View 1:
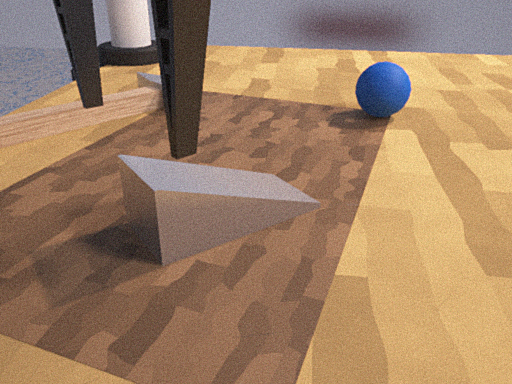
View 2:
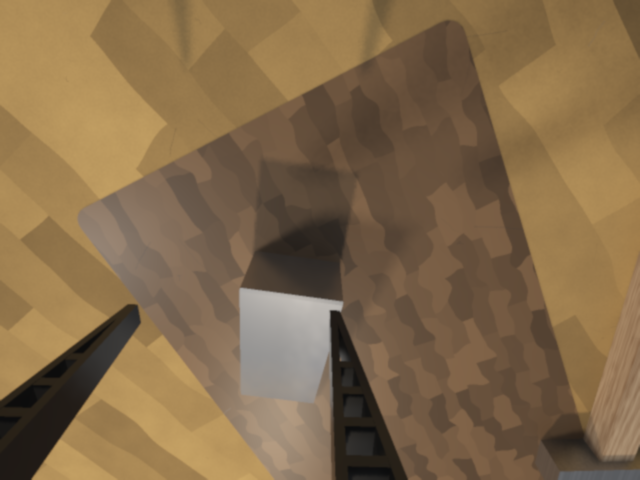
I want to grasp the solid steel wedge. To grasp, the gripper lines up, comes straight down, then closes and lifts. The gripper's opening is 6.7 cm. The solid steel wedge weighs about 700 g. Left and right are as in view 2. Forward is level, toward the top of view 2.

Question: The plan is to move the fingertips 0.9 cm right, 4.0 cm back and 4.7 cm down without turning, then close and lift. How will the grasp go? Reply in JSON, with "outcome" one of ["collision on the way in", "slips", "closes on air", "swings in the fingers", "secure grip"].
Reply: {"outcome": "secure grip"}

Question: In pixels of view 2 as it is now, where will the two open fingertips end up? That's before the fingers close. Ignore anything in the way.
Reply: (213, 328) and (344, 332)

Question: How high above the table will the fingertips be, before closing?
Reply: 1.8 cm
